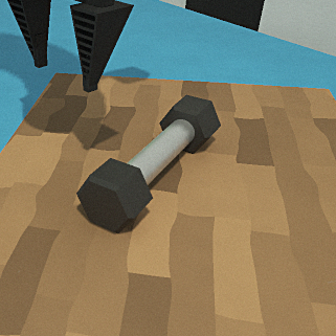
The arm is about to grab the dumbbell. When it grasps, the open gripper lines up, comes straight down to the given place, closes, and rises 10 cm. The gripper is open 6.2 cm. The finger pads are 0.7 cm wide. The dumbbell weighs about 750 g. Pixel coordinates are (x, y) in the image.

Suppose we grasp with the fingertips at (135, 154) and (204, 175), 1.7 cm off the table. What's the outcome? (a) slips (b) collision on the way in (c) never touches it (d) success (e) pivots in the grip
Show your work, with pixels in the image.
Way in: clear.
The fingers overlap it by 1.7 cm from their tips.
Width at the pads: 2.3 cm
Once gripped, the pads press on it head-on.
Weight: about 750 g
Center of mass: (156, 155), 0.0 cm horizontally from the middle of where it's gripped
The pads can hold that.
Answer: d
